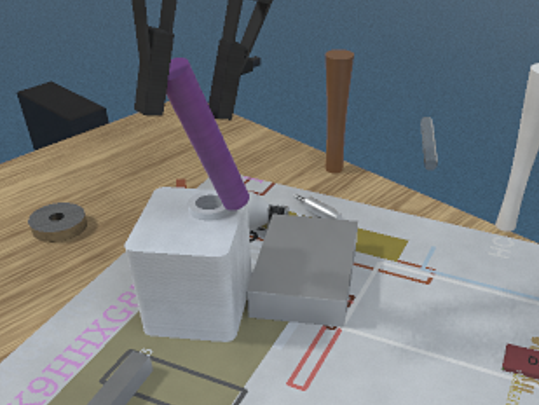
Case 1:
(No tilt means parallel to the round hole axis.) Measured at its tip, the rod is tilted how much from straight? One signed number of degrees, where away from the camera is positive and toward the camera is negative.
+12°

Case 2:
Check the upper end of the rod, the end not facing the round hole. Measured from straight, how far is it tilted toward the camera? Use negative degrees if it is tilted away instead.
12°

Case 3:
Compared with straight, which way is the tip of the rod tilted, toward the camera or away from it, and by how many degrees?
Away from the camera, 12°

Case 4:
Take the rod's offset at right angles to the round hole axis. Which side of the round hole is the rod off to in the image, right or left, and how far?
Right, 13.8 mm

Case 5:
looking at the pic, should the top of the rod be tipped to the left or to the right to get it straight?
right

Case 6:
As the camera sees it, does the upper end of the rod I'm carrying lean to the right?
No

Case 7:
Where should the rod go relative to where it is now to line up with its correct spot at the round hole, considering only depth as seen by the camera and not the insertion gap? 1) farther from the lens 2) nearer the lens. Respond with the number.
1

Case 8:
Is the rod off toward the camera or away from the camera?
toward the camera

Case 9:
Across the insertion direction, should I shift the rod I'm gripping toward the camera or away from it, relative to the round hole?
I should shift it away from the camera.
